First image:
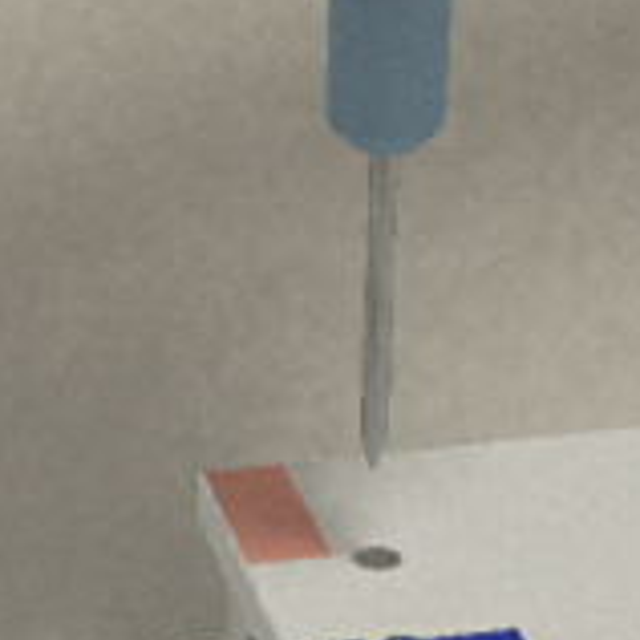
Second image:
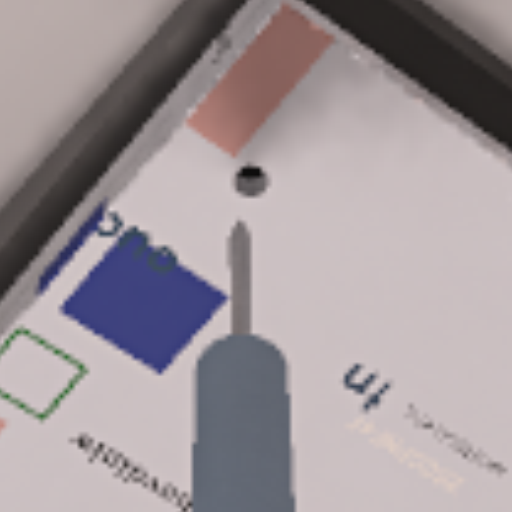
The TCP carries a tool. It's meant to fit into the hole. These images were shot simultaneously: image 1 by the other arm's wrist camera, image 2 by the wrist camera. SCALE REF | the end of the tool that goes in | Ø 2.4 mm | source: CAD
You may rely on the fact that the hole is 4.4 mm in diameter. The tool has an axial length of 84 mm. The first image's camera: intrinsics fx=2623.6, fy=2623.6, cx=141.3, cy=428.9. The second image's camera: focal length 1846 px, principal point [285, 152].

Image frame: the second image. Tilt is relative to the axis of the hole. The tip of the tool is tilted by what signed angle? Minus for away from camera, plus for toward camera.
+1.7°
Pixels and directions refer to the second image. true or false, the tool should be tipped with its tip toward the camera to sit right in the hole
false
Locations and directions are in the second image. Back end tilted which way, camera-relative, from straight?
Away from the camera.
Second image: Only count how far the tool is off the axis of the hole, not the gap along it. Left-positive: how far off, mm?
1.4 mm
